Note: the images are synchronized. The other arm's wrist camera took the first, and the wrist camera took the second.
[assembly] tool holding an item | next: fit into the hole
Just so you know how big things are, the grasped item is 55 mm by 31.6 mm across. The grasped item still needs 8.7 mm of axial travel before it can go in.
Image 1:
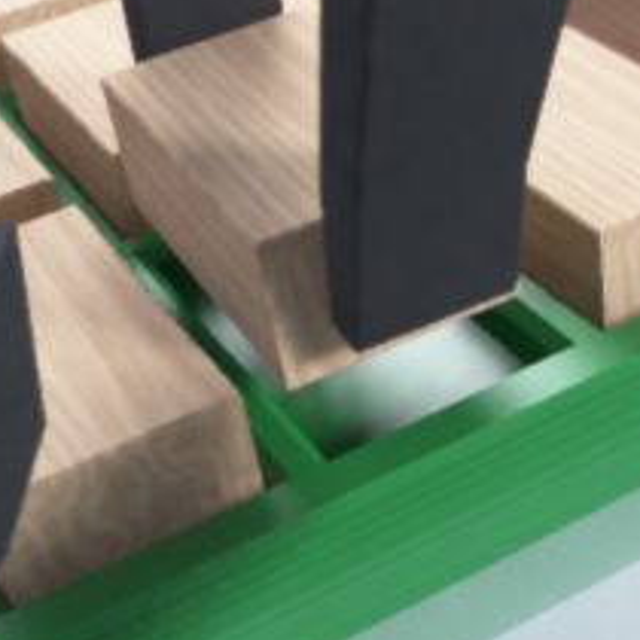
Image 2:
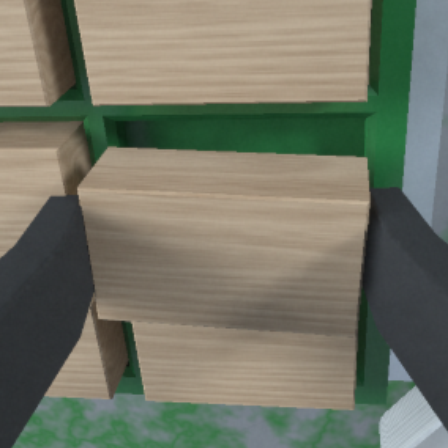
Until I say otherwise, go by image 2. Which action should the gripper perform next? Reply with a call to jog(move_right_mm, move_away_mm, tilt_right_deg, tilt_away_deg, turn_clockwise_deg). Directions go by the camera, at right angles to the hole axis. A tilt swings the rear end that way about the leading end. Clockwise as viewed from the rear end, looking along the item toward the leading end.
jog(-0.5, -2.1, 0, -1, -3)
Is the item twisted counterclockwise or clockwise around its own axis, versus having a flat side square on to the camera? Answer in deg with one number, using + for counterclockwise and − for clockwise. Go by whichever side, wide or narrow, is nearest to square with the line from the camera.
+15
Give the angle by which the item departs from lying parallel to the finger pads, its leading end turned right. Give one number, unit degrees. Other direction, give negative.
+9
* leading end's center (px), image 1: [312, 247]
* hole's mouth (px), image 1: [336, 294]
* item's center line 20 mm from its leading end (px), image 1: [285, 114]
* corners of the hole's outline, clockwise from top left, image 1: [147, 252], [344, 174], [555, 343], [326, 450]
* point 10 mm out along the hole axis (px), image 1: [325, 233]
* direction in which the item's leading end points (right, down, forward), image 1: [0.14, 0.80, 0.58]
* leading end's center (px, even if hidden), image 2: [236, 216]
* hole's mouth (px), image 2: [241, 190]
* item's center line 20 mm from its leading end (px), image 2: [222, 264]
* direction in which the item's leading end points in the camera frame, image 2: [0.13, -0.52, 0.84]
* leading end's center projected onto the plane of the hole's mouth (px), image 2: [241, 198]
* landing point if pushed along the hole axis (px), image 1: [322, 300]
